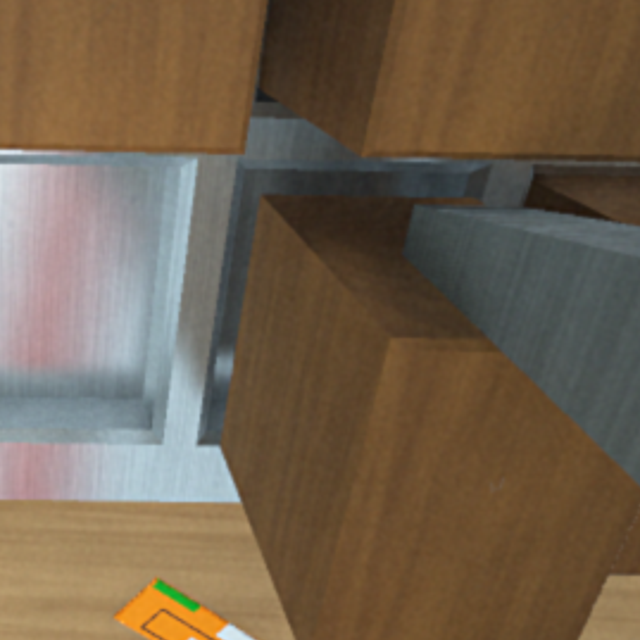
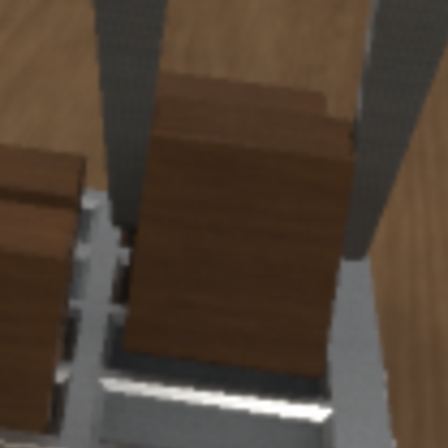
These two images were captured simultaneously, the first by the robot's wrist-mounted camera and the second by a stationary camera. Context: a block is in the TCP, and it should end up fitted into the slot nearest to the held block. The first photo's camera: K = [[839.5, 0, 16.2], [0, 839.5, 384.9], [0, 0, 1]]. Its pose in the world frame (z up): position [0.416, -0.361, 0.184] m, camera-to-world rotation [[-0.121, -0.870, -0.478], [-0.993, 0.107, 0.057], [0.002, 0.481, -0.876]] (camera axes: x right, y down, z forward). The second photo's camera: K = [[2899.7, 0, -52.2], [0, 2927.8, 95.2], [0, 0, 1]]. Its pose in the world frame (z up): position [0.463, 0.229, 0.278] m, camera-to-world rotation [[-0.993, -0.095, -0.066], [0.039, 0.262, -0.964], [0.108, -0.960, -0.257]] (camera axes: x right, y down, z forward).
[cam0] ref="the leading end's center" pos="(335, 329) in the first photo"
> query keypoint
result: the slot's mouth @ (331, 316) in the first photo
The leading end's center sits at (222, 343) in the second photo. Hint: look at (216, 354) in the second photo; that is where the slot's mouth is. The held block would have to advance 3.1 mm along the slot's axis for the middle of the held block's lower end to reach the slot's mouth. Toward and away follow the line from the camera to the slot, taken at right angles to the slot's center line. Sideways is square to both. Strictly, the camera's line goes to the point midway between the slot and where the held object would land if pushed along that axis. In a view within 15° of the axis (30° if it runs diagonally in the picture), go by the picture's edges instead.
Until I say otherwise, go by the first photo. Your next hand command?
It's lined up and straight, so guide it straight in.
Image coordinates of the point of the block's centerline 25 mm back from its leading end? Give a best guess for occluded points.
(394, 404)
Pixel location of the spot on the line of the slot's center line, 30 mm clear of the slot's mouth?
(402, 405)
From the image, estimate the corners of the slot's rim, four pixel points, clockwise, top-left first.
(248, 171), (475, 176), (401, 439), (208, 436)
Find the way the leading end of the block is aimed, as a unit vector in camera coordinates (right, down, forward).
[0.00, -0.48, 0.88]
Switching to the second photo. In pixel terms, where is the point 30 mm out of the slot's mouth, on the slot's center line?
(233, 232)
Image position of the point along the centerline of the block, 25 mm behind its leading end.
(236, 240)
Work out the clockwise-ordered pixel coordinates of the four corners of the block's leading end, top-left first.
(131, 308), (315, 334), (318, 379), (125, 352)
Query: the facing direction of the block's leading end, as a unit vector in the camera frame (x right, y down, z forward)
[-0.11, 0.96, 0.26]
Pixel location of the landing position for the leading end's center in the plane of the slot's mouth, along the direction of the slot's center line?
(220, 355)
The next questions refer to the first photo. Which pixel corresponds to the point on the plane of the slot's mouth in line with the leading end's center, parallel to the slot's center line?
(329, 322)
